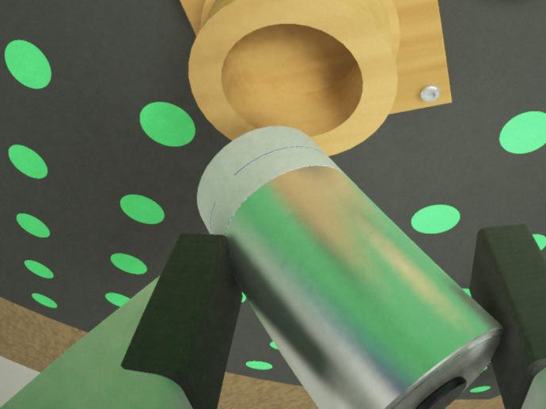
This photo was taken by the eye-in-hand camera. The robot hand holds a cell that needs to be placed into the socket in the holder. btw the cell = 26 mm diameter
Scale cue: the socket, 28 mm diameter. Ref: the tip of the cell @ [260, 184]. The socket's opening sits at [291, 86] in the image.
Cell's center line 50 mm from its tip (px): [435, 397]
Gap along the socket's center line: 14.8 mm
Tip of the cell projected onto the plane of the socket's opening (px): [269, 130]
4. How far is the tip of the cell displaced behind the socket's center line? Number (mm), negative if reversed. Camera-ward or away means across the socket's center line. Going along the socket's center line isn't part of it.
12.9
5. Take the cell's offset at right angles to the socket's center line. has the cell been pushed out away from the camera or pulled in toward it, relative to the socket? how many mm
pushed out away from the camera, 12.9 mm
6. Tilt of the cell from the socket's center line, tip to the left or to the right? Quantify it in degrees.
Left, 31°
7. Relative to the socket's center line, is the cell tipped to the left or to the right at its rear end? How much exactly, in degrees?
Right, 31°
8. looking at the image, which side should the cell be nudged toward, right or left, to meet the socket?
right
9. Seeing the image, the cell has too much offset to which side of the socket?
The left
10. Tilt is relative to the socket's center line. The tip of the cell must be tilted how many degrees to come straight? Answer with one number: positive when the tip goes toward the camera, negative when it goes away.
+14°
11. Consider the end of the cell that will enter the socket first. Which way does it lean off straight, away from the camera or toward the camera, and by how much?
Away from the camera, 14°
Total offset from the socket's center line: 13.2 mm
